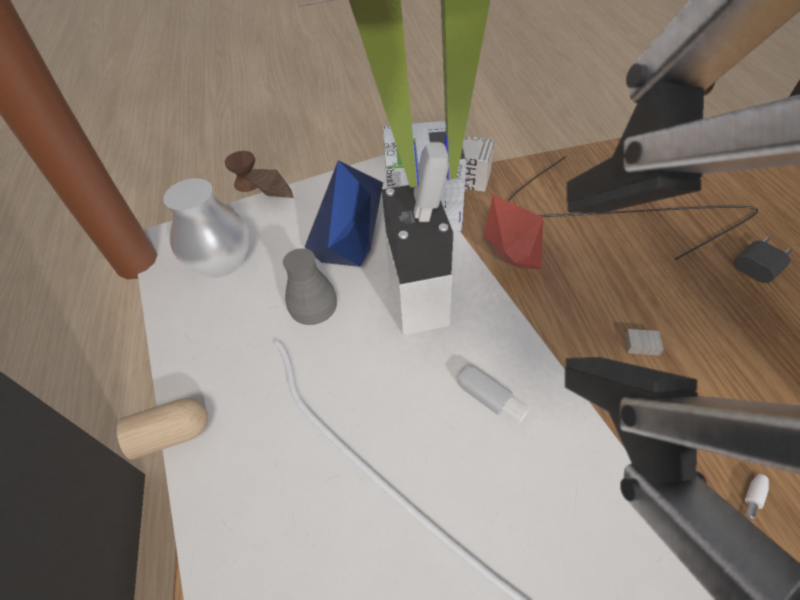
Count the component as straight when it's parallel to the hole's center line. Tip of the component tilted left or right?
Left

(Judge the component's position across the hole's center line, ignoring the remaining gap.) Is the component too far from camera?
No

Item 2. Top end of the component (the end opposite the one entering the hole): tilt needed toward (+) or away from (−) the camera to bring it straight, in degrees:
-4°

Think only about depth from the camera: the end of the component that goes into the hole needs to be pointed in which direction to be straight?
Toward the camera

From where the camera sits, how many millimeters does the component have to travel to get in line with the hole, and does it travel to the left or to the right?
9.8 mm, to the left

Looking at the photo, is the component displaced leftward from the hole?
No
